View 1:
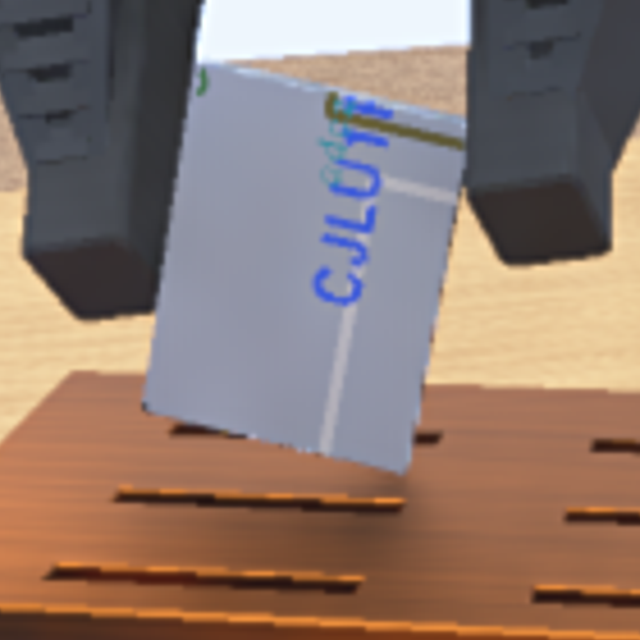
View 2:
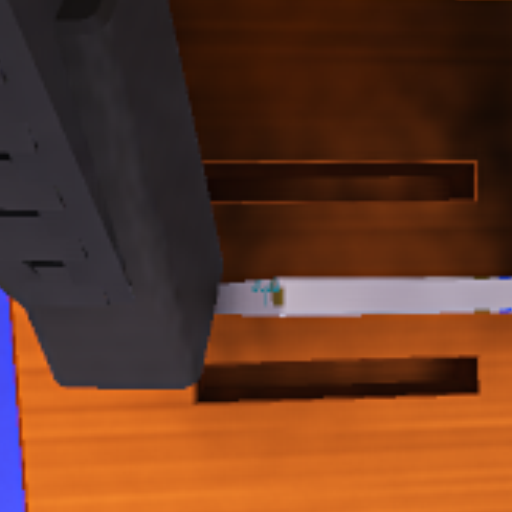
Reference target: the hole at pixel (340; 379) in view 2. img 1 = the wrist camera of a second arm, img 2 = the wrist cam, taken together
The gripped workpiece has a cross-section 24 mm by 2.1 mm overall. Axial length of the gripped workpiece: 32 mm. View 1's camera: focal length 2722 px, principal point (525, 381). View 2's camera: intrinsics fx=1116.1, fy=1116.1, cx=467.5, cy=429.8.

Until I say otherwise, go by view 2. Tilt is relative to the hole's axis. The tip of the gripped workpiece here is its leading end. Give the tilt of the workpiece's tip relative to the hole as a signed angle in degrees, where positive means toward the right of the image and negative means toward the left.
-12°

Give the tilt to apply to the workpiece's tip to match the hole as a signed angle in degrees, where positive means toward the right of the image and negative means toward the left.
+12°

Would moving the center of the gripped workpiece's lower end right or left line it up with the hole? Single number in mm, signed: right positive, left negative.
+0.2

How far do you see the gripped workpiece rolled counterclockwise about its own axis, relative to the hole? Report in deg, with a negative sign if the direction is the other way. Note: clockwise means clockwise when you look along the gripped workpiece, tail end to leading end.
-1

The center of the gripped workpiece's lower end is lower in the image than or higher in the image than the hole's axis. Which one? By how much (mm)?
7.3 mm higher

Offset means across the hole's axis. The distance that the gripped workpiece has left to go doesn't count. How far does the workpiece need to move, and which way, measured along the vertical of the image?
7.3 mm toward the bottom

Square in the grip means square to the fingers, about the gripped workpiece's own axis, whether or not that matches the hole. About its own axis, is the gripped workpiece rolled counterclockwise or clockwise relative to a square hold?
Counterclockwise
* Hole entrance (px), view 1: (256, 501)
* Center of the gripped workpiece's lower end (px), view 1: (274, 440)
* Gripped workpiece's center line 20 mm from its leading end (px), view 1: (312, 224)
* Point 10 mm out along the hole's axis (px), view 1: (251, 390)
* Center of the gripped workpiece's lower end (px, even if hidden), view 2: (338, 297)
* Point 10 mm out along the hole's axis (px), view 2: (348, 390)
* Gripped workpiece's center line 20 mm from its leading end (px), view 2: (415, 296)
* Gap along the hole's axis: 2.9 mm
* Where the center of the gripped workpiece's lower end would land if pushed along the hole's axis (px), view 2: (336, 297)
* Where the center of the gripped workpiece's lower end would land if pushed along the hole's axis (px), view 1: (276, 471)
